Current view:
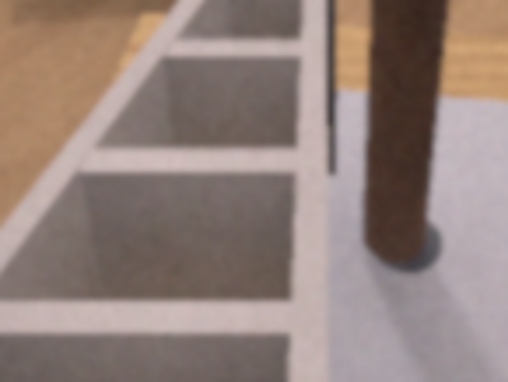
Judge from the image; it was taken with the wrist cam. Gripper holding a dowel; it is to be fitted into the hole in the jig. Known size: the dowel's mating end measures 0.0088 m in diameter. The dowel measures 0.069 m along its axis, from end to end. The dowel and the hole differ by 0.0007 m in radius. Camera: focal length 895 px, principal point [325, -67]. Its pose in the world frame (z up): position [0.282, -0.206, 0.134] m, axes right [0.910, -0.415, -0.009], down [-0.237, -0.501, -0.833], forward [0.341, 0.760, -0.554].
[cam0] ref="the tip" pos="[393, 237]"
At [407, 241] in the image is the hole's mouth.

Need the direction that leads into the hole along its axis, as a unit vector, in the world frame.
[0.00, 0.00, -1.00]

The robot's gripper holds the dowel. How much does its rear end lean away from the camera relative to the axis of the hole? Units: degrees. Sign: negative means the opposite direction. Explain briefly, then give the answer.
If it were straight, the dowel would be seen about 38° from end-on
It's seen about 37° from end-on
Its rear end leans 38 - 37 = 1° nearer to the camera, so its tip points further from the camera
Answer: -1

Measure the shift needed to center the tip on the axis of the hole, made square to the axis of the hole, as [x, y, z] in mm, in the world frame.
[2.3, 0.1, 0.0]

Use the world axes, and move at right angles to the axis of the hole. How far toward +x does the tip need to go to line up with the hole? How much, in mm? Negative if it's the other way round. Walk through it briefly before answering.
Move to the right ≈ 1.9 mm, along [0.85, -0.52, 0.00]
Move further from the camera ≈ 1.3 mm, along [0.52, 0.85, 0.00]
x: 1.9 × 0.85 + 1.3 × 0.52 = 2.3 mm
Answer: 2.3

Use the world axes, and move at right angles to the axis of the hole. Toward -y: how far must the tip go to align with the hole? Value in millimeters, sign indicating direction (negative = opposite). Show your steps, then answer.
Move to the right ≈ 1.9 mm, along [0.85, -0.52, 0.00]
Move further from the camera ≈ 1.3 mm, along [0.52, 0.85, 0.00]
y: 1.9 × -0.52 + 1.3 × 0.85 = 0.1 mm
Answer: -0.1

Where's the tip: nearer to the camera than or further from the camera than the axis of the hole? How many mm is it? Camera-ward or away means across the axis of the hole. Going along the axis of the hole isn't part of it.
Nearer, 1.3 mm

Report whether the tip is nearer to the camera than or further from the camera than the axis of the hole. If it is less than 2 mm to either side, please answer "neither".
neither
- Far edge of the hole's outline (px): [408, 212]
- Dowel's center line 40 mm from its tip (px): [408, 13]
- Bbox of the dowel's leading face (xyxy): [365, 213, 421, 262]
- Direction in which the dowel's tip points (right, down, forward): [0.00, 0.82, 0.57]
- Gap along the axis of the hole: 2.4 mm
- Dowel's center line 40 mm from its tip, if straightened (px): [405, 9]
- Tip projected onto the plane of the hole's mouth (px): [392, 248]
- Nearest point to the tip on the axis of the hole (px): [407, 230]
